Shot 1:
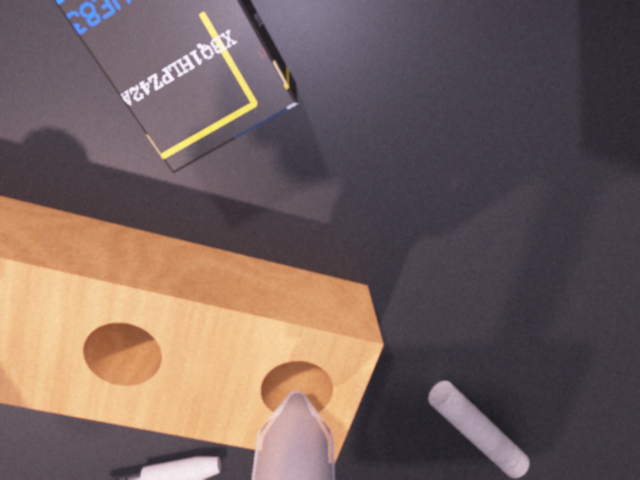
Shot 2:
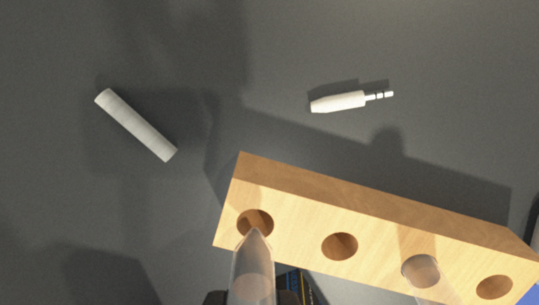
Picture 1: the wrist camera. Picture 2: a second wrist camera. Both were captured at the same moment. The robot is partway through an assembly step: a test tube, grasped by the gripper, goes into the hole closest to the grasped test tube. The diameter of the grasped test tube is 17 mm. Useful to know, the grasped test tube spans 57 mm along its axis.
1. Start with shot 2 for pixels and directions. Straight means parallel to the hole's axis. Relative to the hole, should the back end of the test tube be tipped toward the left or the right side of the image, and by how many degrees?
Toward the left side, 2 degrees
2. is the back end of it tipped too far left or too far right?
right
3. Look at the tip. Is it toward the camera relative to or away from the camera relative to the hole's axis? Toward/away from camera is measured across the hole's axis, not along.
away
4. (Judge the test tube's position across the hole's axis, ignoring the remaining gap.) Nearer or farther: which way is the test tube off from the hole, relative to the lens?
Farther
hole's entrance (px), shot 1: [296, 390]
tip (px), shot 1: [297, 396]
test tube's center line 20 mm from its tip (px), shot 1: [294, 458]
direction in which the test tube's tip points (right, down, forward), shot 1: [-0.02, -0.41, 0.91]
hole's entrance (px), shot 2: [255, 224]
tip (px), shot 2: [254, 230]
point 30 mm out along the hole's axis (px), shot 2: [249, 274]
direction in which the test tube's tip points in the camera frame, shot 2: [-0.02, -0.41, 0.91]
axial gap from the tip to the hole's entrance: 3 mm
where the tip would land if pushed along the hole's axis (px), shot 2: [255, 226]
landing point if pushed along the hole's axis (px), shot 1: [296, 388]
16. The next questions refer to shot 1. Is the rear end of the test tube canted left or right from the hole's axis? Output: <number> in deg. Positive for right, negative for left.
-2
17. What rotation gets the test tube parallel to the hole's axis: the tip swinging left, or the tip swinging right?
left
